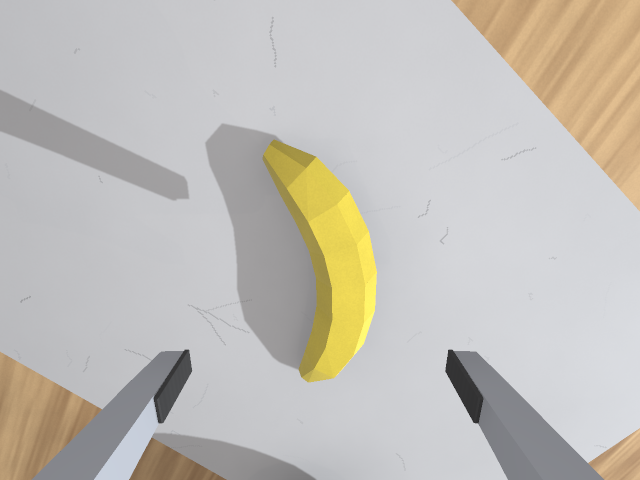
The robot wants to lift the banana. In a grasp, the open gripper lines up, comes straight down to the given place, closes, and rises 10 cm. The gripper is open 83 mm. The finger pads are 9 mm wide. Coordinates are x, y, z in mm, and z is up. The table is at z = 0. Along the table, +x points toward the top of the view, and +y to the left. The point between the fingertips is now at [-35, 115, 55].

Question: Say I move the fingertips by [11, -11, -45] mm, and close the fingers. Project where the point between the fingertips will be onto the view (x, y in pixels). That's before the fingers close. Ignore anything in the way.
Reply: [344, 272]

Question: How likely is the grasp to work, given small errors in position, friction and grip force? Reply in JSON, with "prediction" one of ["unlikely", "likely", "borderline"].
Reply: {"prediction": "borderline"}
